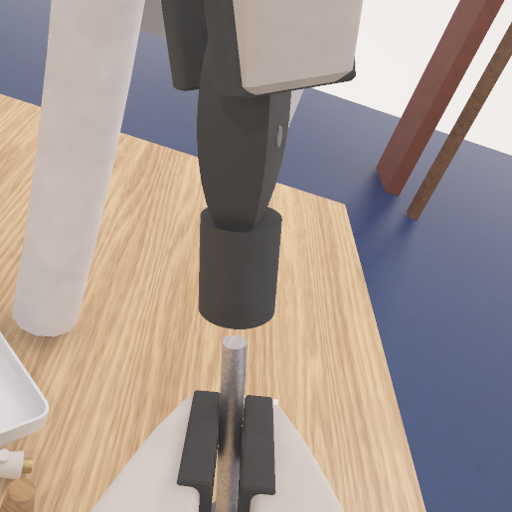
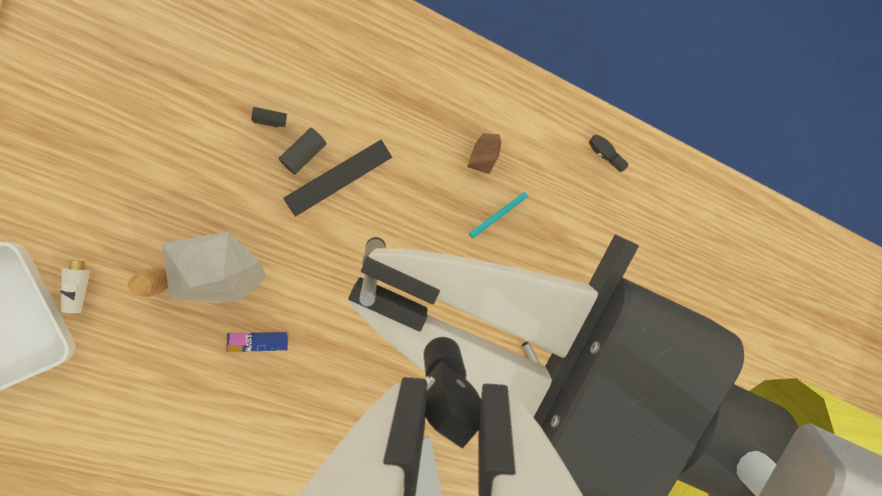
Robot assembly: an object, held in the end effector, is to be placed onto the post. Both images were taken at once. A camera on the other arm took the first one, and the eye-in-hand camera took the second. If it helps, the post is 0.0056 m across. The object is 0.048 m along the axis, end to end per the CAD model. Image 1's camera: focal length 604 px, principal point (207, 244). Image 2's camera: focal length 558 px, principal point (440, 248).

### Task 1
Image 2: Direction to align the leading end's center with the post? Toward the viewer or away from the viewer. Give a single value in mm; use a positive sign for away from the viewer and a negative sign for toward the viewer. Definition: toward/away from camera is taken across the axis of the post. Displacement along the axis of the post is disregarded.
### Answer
-11.9
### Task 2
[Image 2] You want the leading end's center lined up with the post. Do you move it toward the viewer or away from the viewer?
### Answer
toward
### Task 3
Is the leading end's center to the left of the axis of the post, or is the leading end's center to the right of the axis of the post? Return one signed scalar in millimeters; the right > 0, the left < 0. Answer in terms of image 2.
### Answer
+25.7
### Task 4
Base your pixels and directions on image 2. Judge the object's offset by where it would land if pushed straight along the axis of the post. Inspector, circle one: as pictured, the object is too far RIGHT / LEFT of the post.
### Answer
Right
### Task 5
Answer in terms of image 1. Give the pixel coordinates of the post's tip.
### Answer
(234, 342)
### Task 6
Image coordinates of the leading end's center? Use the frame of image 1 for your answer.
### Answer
(236, 309)
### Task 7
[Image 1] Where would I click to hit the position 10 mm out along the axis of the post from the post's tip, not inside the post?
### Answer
(236, 303)
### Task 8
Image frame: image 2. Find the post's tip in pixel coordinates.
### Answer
(367, 299)
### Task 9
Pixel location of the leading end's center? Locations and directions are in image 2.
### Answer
(442, 353)
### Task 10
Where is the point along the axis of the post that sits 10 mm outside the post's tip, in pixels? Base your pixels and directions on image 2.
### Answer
(365, 307)
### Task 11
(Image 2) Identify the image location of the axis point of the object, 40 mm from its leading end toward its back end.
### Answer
(453, 415)
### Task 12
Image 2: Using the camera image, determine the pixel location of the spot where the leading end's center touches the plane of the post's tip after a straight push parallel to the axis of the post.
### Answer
(436, 326)
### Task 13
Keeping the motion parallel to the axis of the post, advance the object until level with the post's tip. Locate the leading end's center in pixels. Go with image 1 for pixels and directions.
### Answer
(230, 429)
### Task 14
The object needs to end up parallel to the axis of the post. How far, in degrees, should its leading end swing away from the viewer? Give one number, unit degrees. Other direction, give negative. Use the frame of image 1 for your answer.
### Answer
0
